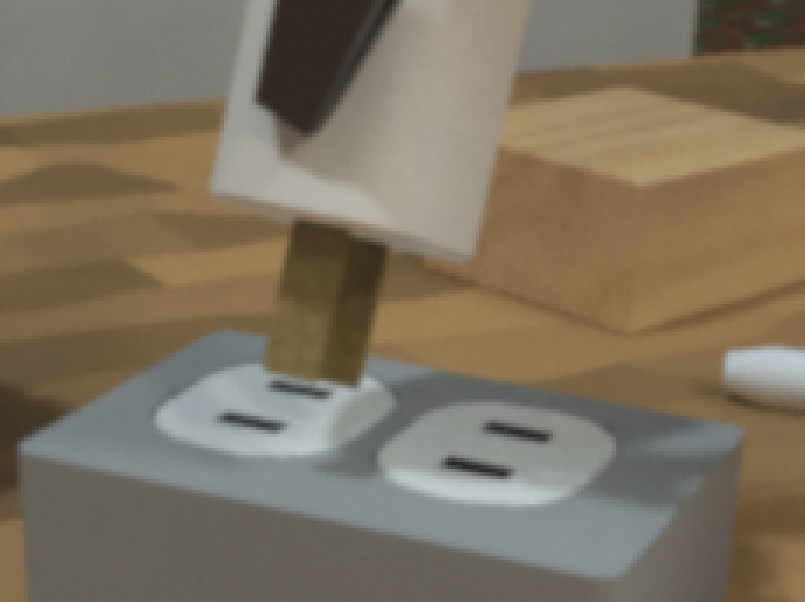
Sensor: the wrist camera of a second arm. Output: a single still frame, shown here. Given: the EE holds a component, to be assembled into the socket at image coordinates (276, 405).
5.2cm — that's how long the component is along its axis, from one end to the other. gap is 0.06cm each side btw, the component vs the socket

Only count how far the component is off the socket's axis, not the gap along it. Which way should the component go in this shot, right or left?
It should go left.
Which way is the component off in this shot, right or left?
It's off to the right.
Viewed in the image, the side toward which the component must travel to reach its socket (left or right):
Left
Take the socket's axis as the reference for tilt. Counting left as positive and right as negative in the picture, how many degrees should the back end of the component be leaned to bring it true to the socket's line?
12°
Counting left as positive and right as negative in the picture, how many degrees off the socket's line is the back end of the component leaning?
-12°
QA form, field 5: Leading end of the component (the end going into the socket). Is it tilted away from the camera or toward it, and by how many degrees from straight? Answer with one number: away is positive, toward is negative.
-19°
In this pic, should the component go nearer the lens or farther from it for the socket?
Farther
